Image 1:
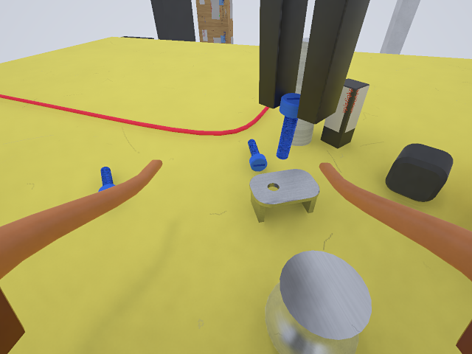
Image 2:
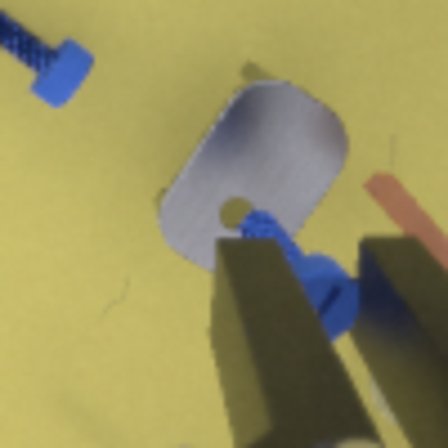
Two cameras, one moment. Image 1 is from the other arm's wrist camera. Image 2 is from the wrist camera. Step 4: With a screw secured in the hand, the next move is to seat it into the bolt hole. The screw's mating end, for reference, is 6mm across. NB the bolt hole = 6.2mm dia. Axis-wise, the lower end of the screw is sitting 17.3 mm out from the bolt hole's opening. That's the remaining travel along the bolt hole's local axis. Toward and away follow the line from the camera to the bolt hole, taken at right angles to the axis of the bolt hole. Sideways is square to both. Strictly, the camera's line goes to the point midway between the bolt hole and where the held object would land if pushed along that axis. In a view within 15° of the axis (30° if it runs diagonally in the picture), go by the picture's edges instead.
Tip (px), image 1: [282, 156]
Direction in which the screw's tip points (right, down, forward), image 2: [-0.10, -0.34, 0.93]
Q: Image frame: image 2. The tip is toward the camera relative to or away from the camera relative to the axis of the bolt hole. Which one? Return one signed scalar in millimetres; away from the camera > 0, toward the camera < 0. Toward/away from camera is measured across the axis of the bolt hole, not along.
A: -4
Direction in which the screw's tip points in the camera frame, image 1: [-0.05, 0.72, 0.69]
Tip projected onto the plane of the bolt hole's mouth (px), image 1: [278, 182]
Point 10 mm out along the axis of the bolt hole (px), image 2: [247, 236]
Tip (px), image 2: [258, 227]
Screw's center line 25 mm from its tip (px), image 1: [293, 108]
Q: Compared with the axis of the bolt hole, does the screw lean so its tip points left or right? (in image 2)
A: Left
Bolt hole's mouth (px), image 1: [273, 186]
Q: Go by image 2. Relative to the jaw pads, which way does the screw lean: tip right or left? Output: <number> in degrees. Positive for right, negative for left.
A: -6
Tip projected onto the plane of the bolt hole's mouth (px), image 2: [238, 189]
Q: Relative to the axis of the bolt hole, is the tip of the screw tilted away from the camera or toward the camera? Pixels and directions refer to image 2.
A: Toward
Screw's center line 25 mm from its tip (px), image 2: [311, 295]
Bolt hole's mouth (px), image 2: [236, 214]
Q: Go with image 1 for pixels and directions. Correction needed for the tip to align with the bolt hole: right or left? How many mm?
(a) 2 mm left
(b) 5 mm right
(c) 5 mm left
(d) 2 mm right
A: a
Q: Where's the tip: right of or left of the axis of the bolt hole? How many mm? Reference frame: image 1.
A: Right, 2 mm
